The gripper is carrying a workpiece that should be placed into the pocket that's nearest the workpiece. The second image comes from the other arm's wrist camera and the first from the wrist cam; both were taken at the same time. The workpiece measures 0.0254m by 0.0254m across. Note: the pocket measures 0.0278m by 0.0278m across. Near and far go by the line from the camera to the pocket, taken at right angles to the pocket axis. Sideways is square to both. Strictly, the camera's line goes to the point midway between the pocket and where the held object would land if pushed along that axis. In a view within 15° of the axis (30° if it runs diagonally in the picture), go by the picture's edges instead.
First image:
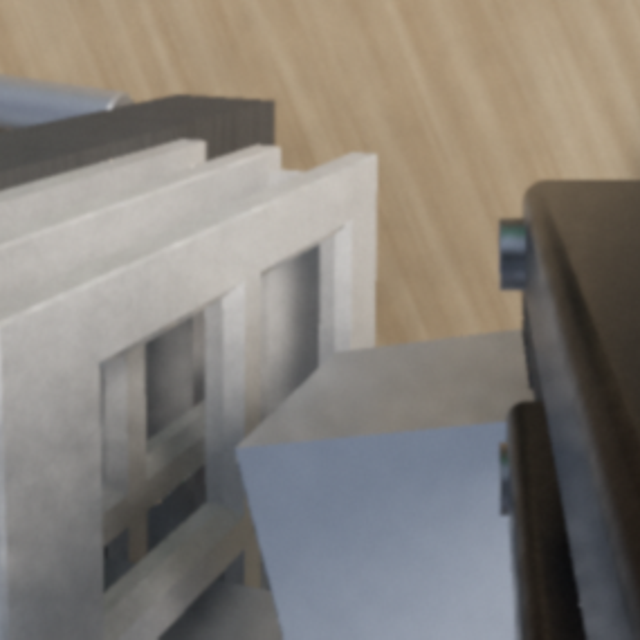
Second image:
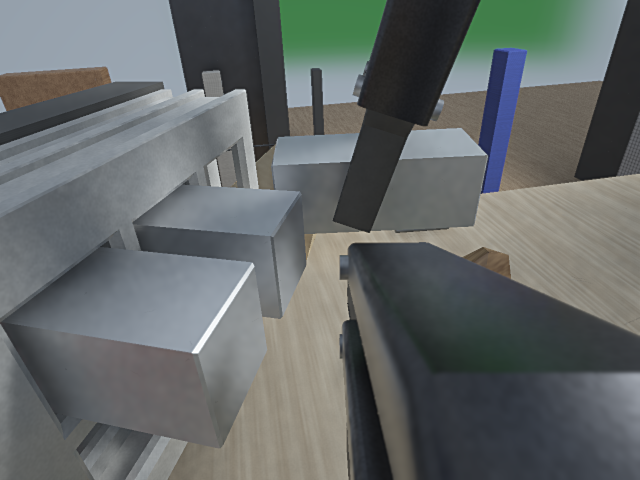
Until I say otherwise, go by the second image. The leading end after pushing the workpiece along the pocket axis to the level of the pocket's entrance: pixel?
(228, 182)

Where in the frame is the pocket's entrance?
(232, 191)

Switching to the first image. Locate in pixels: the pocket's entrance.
(181, 448)

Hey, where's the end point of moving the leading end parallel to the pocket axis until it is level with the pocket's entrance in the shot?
(160, 479)

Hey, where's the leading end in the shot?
(313, 506)

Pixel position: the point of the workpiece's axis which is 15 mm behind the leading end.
(441, 496)

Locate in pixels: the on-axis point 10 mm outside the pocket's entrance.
(258, 461)

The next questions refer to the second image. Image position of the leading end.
(278, 185)

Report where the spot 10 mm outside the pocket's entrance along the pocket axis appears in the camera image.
(257, 193)

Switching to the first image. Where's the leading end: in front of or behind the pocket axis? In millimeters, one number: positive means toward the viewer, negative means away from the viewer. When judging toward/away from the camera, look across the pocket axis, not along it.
3.2

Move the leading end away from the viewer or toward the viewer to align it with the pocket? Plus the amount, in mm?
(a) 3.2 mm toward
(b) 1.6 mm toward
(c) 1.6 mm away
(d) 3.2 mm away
d

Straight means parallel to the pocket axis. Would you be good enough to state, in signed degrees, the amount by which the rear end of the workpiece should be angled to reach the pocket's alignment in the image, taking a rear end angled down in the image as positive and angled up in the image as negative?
+12°

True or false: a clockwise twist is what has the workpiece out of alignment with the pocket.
False

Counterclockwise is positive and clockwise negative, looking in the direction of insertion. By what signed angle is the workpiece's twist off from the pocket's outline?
+3°

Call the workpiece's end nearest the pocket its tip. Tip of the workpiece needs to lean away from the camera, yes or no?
No

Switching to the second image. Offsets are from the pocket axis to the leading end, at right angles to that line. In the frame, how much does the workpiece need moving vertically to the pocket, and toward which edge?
3.4 mm, toward the bottom edge
